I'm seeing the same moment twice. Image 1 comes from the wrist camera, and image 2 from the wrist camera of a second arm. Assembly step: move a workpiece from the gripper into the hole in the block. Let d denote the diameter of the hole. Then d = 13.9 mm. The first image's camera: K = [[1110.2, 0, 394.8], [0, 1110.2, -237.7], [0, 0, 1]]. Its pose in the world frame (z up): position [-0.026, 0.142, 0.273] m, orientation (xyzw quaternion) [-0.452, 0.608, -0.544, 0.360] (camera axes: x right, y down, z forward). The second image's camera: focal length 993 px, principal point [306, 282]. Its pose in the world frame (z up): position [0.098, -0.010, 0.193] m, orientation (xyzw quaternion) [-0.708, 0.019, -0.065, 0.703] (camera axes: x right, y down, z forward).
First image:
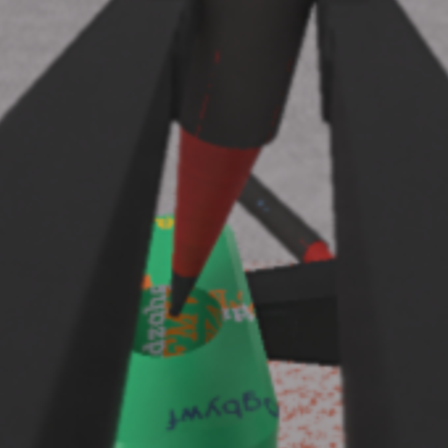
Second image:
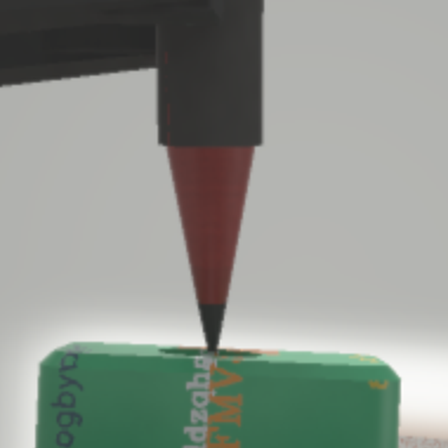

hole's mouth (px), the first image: [167, 318]
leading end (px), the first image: [174, 314]
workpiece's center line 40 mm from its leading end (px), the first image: [252, 22]
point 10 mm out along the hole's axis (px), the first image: [169, 245]
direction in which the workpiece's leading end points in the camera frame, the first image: [-0.26, 0.95, 0.15]
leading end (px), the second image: [212, 351]
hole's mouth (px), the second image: [210, 352]
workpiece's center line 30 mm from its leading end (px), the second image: [210, 120]
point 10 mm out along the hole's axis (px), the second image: [214, 277]
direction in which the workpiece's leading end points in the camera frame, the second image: [-0.01, 0.98, 0.21]
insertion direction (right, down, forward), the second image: [-0.05, 1.00, 0.00]
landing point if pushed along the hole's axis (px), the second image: [212, 353]
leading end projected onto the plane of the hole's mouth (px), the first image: [174, 316]

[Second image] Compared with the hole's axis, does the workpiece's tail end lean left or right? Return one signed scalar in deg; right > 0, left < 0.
-3

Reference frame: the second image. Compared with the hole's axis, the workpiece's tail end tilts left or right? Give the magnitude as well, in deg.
left, 3 degrees

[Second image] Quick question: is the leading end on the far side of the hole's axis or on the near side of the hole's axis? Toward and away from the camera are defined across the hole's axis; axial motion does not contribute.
near side

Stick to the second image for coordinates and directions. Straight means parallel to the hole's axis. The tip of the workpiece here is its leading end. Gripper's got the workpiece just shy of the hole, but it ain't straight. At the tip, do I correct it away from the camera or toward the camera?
Toward
